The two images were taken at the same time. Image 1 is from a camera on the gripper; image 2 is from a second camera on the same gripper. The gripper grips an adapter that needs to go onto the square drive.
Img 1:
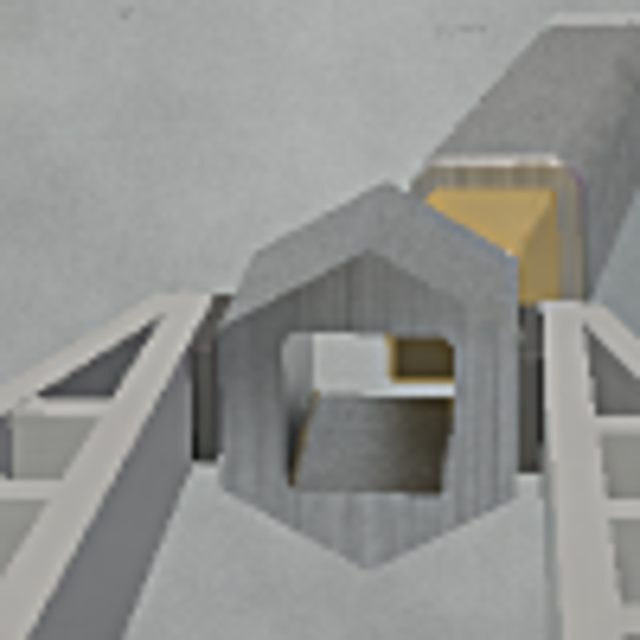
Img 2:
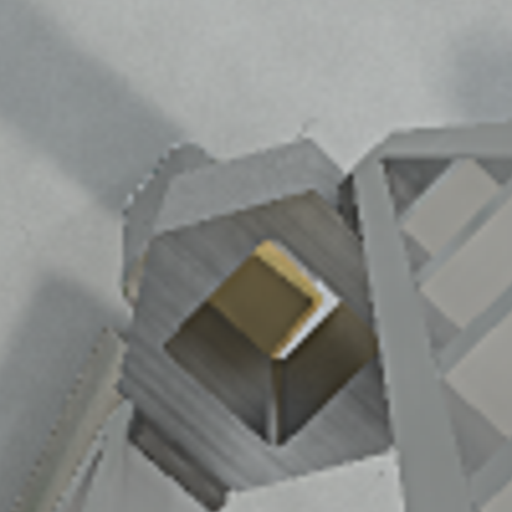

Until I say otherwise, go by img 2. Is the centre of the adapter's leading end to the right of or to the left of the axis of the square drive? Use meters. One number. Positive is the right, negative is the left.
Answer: 0.0036
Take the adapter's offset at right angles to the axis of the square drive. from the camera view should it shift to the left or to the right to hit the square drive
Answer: to the left
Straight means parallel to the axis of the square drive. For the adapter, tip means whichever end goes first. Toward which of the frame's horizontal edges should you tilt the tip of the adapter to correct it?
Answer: Toward the bottom edge
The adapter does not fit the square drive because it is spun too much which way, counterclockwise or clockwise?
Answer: clockwise
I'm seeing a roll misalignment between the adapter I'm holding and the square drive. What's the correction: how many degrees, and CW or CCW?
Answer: 4° CCW
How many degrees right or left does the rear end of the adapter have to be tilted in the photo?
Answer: 6° right.
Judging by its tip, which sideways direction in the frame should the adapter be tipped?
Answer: Left
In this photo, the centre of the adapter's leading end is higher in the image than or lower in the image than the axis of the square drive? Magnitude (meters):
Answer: 0.0040 m higher
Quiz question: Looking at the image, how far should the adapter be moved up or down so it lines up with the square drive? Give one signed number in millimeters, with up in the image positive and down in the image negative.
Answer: -4.0 mm
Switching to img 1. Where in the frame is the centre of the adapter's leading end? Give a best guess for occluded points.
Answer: (386, 326)
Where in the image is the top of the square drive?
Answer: (450, 321)
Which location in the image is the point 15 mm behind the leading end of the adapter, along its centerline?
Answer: (374, 381)
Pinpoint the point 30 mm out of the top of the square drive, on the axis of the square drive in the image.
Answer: (370, 447)
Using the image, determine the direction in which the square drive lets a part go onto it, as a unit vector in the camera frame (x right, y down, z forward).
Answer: [0.18, -0.20, 0.96]
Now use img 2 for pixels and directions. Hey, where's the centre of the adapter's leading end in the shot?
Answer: (275, 271)
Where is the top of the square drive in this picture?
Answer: (236, 309)
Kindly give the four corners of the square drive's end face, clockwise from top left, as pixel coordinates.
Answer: (227, 230), (315, 300), (244, 387), (156, 318)
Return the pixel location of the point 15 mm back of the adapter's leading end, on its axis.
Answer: (274, 317)
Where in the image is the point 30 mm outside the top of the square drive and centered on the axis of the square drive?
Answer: (262, 368)
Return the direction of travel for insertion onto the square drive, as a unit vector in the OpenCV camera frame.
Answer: [-0.10, -0.03, 0.99]
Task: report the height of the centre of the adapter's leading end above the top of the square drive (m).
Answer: 0.0022
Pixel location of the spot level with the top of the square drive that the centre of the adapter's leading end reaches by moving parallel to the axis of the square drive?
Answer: (272, 268)
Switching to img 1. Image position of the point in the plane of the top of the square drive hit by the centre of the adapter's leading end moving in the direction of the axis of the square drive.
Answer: (392, 318)
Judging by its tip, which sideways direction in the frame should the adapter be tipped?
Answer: Right
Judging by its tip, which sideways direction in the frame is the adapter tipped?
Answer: Left
